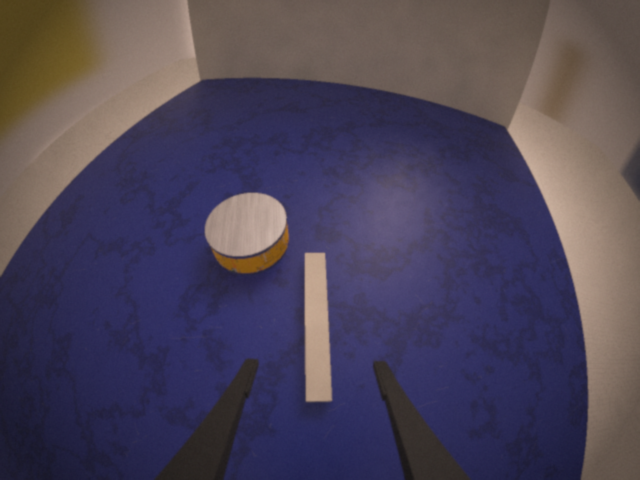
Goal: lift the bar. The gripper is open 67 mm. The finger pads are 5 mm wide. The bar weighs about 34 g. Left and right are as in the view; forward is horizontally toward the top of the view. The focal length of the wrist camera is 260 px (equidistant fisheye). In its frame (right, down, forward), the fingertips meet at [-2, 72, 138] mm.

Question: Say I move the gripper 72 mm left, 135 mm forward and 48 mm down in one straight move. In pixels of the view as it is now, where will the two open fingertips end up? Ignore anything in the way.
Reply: [216, 233] and [278, 234]

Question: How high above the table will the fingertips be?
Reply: 24 mm

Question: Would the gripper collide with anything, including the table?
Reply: Yes

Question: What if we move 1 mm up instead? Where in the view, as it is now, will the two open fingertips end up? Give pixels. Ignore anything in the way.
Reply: [258, 361] and [373, 363]

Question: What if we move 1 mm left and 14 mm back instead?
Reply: [255, 384] and [372, 387]

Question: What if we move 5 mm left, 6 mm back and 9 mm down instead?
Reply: [252, 373] and [362, 376]

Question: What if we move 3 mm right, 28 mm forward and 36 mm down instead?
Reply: [274, 335] and [363, 336]

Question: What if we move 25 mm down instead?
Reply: [266, 368] and [365, 370]

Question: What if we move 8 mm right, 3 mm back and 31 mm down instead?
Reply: [278, 374] and [375, 375]

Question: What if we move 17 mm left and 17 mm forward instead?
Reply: [234, 332] and [343, 337]

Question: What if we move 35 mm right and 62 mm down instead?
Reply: [317, 377] and [398, 374]
